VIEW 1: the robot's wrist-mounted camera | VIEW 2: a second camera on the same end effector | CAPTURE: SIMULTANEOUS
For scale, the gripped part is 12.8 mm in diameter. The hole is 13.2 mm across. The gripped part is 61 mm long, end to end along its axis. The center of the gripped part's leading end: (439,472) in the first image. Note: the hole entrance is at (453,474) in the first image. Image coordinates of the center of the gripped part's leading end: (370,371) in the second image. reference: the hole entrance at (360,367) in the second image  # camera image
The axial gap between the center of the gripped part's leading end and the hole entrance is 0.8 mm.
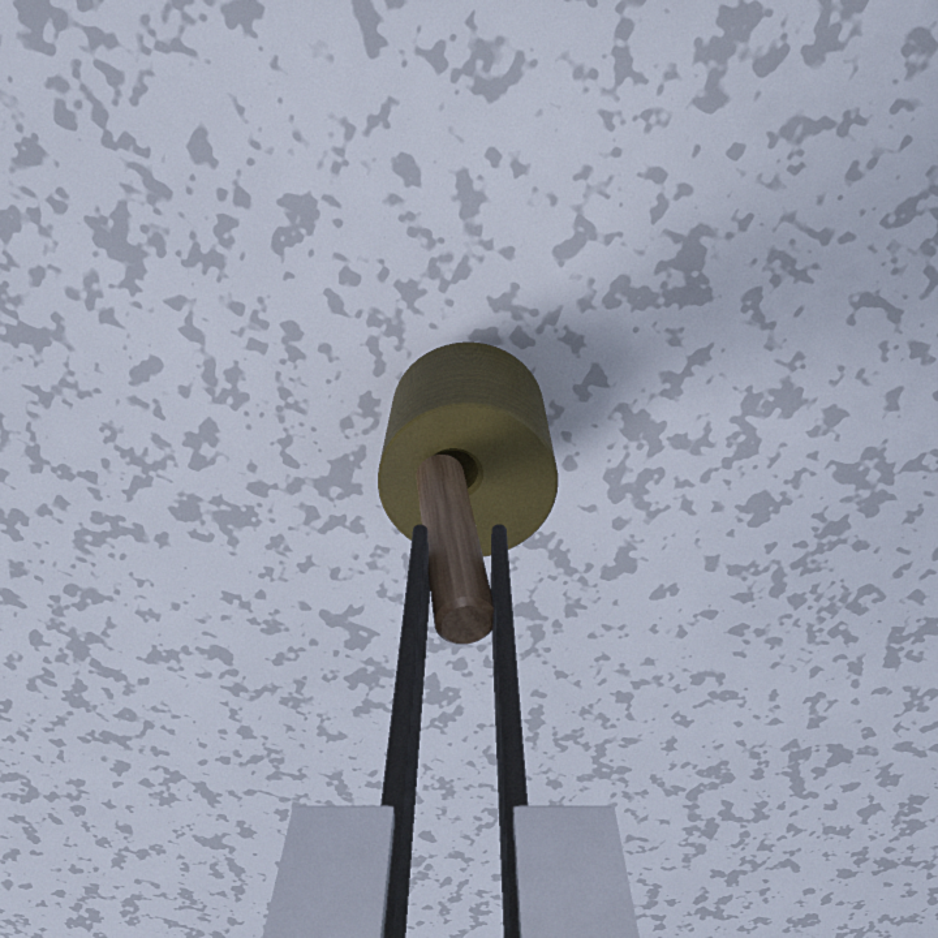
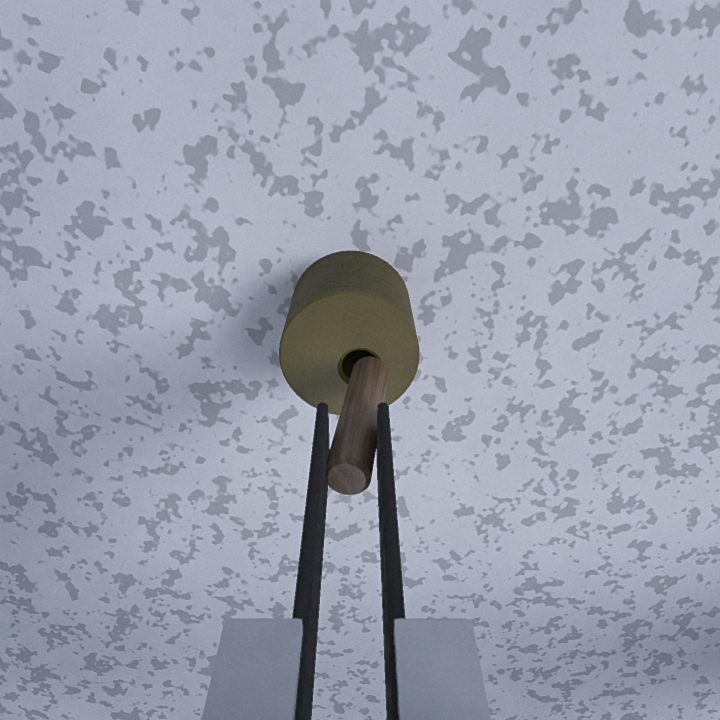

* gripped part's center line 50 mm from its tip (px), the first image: (460,591)
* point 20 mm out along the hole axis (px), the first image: (452,514)
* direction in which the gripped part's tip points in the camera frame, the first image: [-0.12, -0.50, 0.86]
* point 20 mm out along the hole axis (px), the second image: (360,397)
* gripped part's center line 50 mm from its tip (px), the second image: (352,455)
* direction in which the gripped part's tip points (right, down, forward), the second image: [0.12, -0.45, 0.88]
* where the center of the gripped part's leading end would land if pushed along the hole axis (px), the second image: (370,370)
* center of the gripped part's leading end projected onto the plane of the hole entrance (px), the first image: (439,471)
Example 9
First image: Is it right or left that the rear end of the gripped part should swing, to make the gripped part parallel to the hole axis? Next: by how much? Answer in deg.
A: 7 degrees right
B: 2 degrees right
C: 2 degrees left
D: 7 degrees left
D
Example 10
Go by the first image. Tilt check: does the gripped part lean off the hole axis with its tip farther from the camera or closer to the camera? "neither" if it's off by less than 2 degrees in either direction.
neither
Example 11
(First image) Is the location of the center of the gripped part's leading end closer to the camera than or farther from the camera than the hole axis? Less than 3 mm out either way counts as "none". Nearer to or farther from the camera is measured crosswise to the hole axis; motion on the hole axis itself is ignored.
none
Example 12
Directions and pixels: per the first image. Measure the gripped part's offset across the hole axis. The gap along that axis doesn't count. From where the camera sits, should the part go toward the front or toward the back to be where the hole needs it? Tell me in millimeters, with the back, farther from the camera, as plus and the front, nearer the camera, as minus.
+1 mm
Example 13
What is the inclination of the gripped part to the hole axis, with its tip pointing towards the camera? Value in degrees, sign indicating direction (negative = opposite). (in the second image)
-1
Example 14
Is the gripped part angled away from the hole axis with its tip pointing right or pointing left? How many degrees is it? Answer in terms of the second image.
right, 7 degrees
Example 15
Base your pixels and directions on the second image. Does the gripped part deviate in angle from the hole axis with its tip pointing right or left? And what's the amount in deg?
right, 7 degrees
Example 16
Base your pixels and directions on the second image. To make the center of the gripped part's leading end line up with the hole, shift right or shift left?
left
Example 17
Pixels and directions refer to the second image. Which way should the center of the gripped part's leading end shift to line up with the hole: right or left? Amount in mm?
left, 4 mm
